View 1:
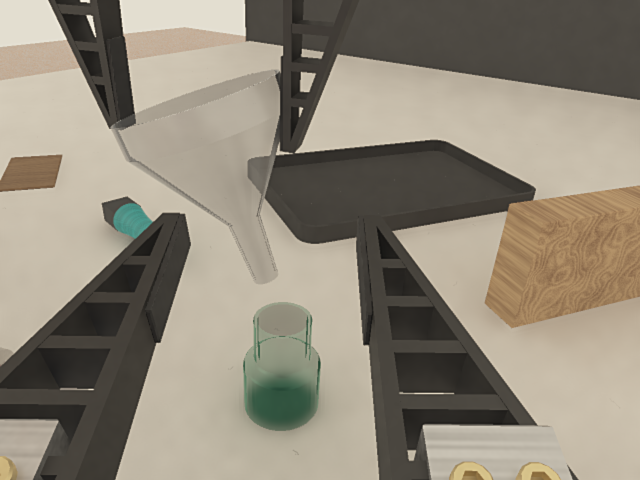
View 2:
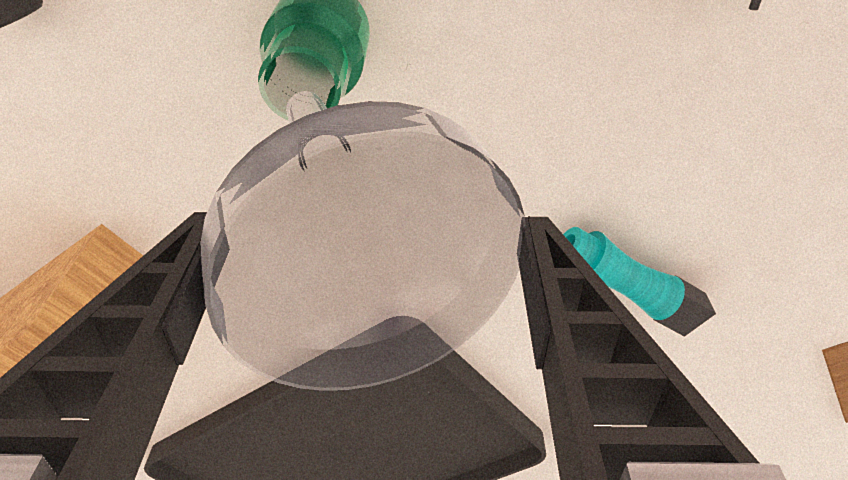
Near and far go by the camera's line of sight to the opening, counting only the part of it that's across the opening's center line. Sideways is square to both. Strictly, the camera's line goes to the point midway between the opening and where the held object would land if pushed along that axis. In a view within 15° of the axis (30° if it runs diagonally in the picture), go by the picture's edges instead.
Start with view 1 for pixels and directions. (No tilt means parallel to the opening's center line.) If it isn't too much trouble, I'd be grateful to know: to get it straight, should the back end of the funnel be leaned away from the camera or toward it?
Toward

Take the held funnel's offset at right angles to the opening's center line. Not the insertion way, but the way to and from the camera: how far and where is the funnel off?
2.0 mm too close to the camera

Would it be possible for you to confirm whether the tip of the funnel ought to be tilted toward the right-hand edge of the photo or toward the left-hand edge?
It ought to be tilted toward the left-hand edge.

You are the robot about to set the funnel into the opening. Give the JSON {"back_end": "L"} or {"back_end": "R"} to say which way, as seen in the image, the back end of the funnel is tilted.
{"back_end": "L"}

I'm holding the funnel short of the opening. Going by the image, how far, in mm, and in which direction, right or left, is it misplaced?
6.3 mm, left
